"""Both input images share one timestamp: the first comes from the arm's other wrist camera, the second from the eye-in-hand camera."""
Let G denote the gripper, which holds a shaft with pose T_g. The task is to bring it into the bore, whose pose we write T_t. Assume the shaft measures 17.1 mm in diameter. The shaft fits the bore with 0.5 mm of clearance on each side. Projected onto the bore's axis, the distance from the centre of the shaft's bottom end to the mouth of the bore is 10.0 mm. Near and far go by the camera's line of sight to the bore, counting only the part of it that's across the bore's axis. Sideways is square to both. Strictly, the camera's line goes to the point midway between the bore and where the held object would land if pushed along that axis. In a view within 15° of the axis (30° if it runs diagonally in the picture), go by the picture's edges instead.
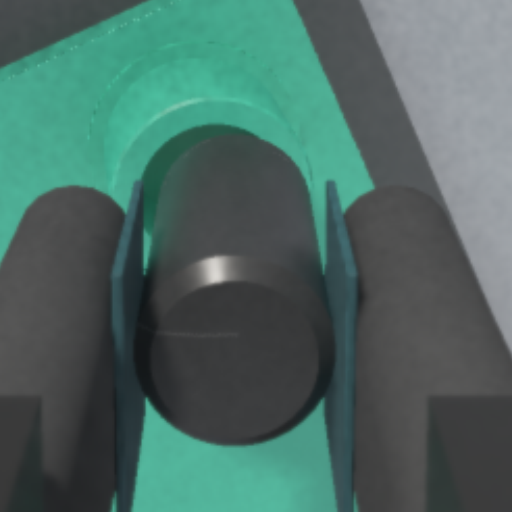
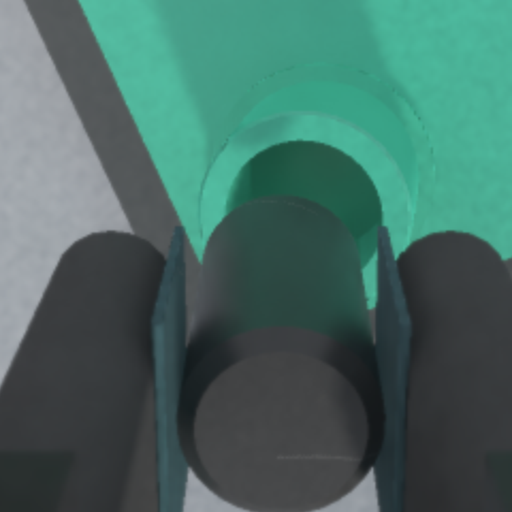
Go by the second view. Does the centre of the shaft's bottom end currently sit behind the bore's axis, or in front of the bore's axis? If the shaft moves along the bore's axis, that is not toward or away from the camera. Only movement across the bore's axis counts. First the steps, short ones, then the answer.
The second view: tip at (281, 266), bore at (303, 218)
The first view: tip at (234, 203), bore at (213, 196)
Let g be the gap along the axis, d the offset away from the second view's camera, and s the offset to the right in the second view
s ≈ -0.1 mm
In the second view it looks 5.8 mm out along the axis: 0.29 g + 0.96 d = 5.8
In the first view it looks 1.6 mm out along the axis: 0.36 g - 0.7 d - 0.61 s = 1.6
Solving: g = 10.1 mm, d = 3.0 mm
So: Behind

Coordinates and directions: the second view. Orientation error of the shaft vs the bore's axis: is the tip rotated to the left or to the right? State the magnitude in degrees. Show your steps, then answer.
Tip at (281, 266)
30 mm back along its center line: (281, 380)
If it were straight, that would be at (234, 370)
The difference has a component of 46.7 px to the right
At about 11.43 px/mm, that's 46.7 / 11.43 = 4.1 mm
Its tail end leans asin(4.1 / 30) = 8° that way, so its tip points to the left
So: 8 degrees left
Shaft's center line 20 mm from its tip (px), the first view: (234, 269)
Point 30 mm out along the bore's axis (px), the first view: (250, 301)
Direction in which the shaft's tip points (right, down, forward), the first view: [0.00, -0.16, 0.99]
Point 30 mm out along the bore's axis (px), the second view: (264, 304)
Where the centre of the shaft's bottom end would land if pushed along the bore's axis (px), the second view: (292, 240)
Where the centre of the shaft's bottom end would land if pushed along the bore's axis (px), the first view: (223, 174)

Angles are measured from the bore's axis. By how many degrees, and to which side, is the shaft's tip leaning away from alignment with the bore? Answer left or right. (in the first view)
7 degrees, right

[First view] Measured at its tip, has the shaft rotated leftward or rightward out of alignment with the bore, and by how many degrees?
Rightward, 7°
